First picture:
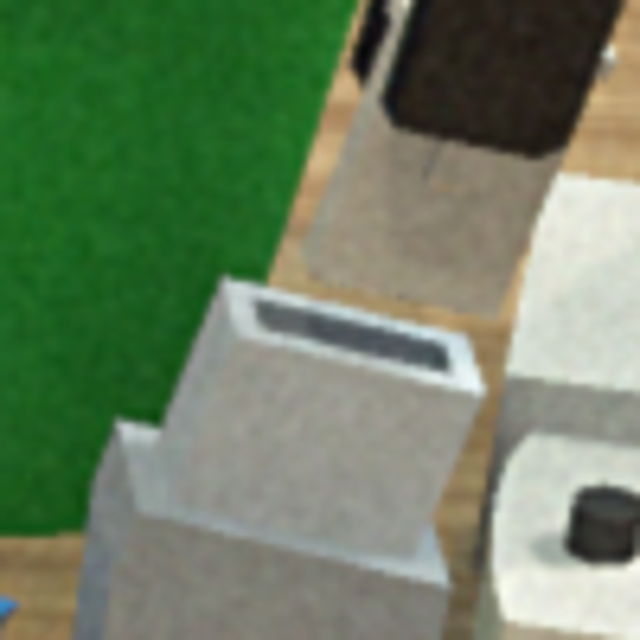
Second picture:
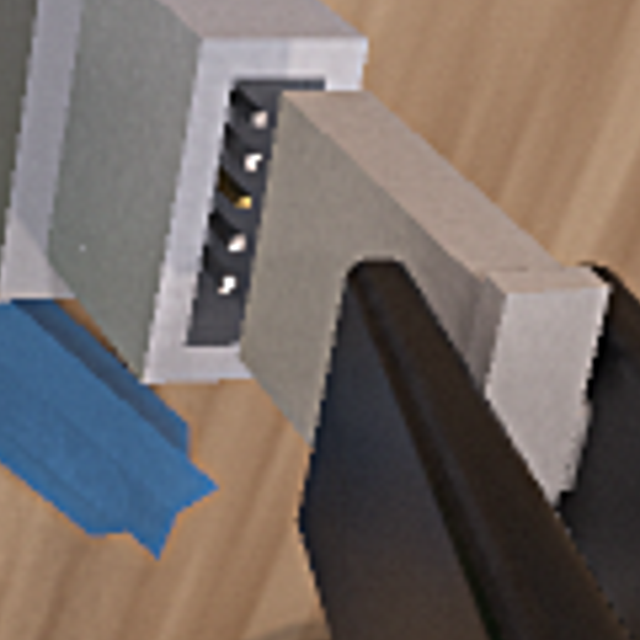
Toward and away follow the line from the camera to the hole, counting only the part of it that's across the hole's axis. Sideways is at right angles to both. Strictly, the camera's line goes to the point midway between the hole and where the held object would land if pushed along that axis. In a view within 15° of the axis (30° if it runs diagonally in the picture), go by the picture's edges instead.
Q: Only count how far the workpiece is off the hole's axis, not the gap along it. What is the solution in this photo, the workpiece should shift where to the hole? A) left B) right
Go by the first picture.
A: A
